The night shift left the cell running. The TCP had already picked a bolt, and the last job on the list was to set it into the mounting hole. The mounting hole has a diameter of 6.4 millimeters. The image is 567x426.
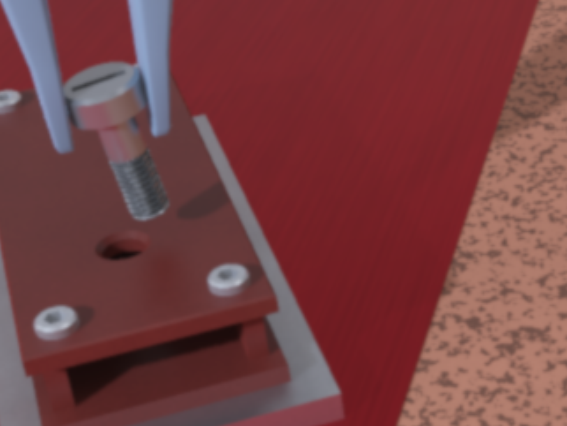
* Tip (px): (151, 209)
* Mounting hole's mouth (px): (122, 245)
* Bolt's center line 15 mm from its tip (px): (116, 124)
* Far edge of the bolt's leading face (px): (148, 200)
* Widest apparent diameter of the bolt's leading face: 39 px
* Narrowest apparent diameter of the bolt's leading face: 19 px
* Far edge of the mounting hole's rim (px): (120, 234)
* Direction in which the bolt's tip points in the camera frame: [0.18, 0.79, 0.58]
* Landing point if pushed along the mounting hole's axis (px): (156, 234)
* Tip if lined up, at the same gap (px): (117, 219)
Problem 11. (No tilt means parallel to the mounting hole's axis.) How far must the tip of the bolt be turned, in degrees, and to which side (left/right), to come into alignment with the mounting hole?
8 degrees, left
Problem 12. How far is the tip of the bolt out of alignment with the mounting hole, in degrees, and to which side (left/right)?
8 degrees, right
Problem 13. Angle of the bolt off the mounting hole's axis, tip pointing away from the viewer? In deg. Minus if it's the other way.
1
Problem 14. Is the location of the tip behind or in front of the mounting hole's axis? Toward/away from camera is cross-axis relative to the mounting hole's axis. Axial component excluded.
Behind
